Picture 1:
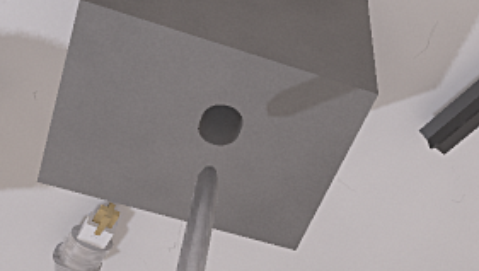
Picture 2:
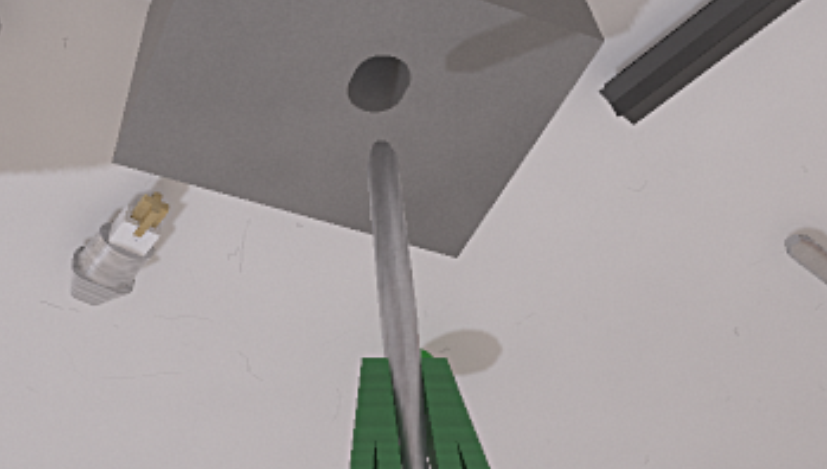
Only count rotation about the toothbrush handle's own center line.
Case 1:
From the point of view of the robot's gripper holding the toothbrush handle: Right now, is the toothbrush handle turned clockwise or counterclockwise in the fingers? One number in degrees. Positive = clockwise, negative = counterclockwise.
0
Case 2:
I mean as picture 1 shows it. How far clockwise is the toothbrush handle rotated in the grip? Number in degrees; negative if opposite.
0
